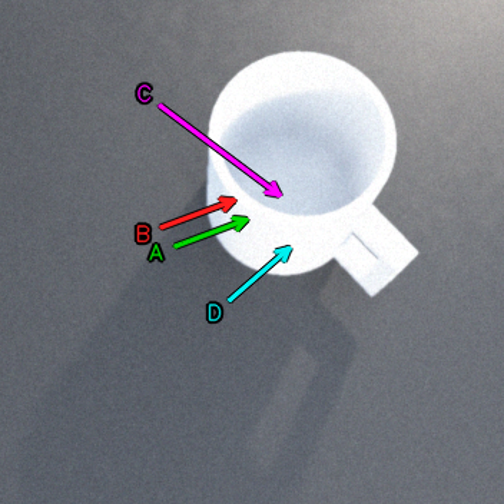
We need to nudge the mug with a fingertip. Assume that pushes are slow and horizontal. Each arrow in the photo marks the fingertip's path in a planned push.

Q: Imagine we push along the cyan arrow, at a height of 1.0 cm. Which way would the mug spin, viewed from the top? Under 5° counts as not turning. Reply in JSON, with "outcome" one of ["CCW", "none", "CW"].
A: {"outcome": "CCW"}
